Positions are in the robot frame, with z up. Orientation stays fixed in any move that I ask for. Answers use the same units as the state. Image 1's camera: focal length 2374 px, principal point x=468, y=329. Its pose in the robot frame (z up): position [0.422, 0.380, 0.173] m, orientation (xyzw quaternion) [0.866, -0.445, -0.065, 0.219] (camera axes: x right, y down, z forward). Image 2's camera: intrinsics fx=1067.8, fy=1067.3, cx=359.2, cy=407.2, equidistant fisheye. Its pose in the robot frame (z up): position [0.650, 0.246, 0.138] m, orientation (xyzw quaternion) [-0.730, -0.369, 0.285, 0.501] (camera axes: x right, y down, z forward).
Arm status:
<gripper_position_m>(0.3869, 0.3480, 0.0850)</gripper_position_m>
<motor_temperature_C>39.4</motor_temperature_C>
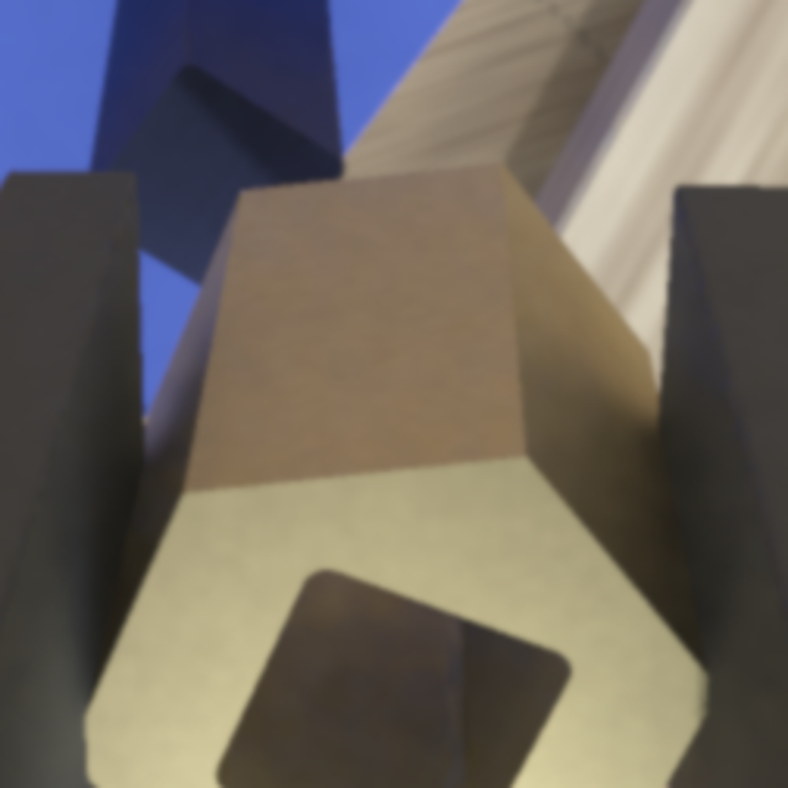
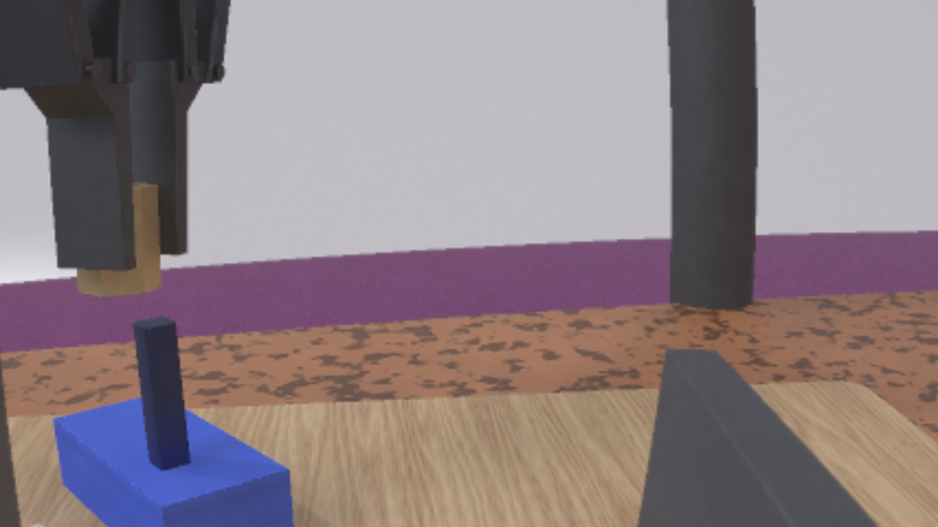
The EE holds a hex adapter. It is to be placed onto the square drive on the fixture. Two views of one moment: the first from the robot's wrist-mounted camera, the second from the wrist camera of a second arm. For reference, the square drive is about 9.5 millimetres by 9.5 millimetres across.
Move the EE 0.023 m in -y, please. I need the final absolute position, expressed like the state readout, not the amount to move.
(0.3869, 0.3250, 0.0850)
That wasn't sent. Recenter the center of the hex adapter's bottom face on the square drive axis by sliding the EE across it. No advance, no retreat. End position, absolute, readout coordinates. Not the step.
(0.3858, 0.3575, 0.0850)
